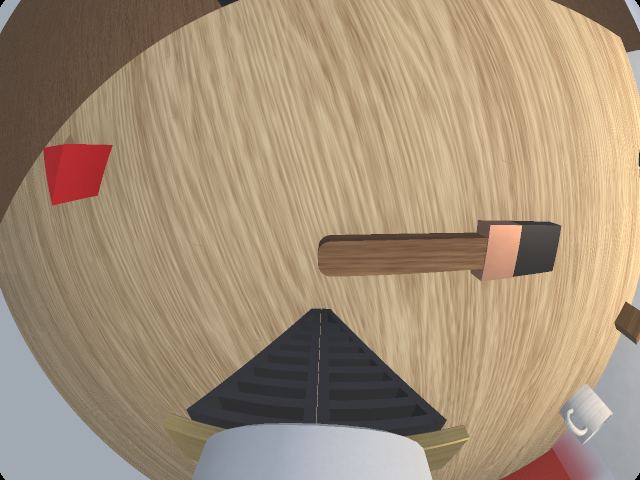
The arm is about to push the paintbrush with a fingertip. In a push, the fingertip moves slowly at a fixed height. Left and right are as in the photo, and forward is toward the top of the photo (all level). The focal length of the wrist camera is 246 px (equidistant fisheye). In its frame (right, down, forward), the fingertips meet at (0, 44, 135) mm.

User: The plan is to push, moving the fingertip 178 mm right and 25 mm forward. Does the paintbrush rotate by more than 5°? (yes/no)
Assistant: no
